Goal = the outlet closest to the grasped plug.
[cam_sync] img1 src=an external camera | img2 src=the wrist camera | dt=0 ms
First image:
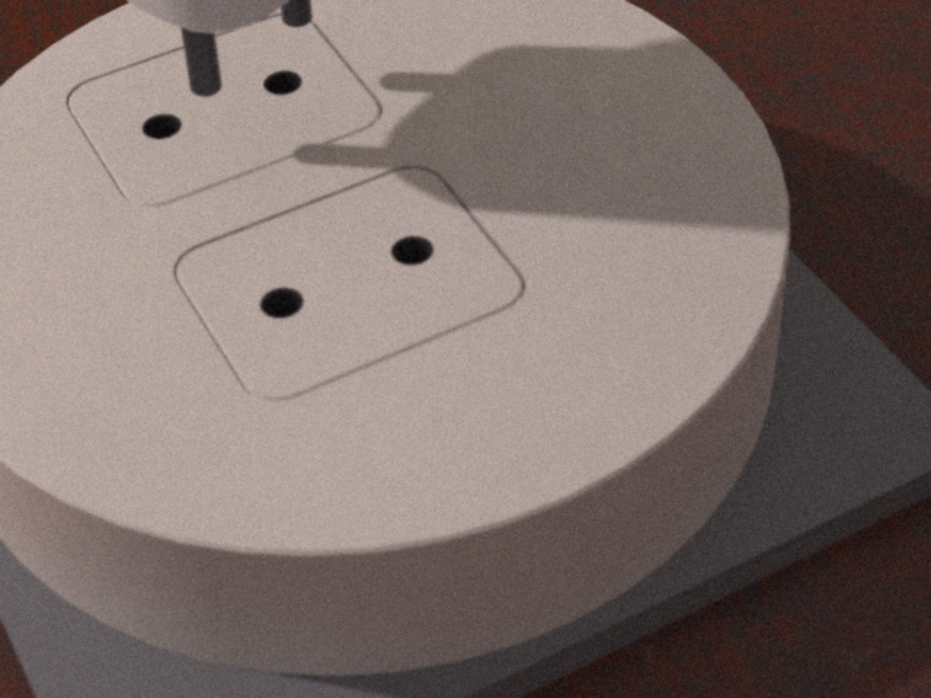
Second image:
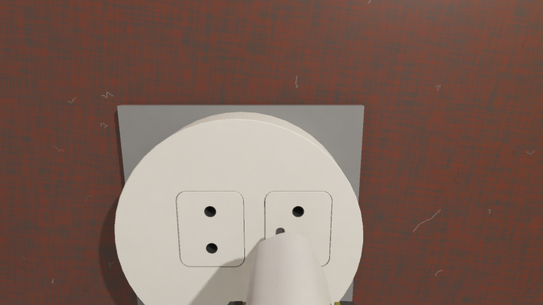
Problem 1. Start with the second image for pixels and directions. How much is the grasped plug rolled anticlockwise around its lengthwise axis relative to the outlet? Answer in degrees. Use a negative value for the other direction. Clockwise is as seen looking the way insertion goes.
24
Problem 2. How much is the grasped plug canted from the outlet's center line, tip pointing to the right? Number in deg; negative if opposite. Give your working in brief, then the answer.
Tip at [289, 249]
30 mm back along its center line: [291, 291]
If it were straight, that would be at [292, 290]
The difference has a component of 2.1 px to the left
At about 2.73 px/mm, that's 2.1 / 2.73 = 0.8 mm
Its tail end leans asin(0.8 / 30) = 2° that way, so its tip points to the right
Answer: 2
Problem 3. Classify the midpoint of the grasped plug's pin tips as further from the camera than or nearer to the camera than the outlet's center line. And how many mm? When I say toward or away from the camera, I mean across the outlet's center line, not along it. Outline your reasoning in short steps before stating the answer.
The second image: tip at [289, 249], outlet at [297, 230]
The first image: tip at [252, 54], outlet at [223, 104]
Let g be the gap along the axis, d the offset away from the second image's camera, and s the offset to the right in the second image
s ≈ -5.1 mm
In the second image it looks 7.6 mm out along the axis: 0.45 g + 0.89 d + 0.03 s = 7.6
In the first image it looks 6.2 mm out along the axis: 0.78 g + 0.26 d + 0.56 s = 6.2
Solving: g = 10.5 mm, d = 3.4 mm
Answer: 3.4 mm further
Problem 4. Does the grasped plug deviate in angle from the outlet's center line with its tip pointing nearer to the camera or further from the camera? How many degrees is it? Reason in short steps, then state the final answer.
If it were straight, the grasped plug would be seen about 29° from end-on
It's seen about 30° from end-on
Its tail end leans 30 - 29 = 1° further from the camera, so its tip points nearer to the camera
Answer: 1° nearer
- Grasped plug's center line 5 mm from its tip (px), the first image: [249, 25]
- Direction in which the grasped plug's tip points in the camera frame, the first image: [0.01, 0.68, 0.73]
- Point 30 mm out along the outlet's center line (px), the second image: [303, 264]
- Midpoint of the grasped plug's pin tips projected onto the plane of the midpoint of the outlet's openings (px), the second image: [287, 238]
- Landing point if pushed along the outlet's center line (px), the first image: [261, 112]
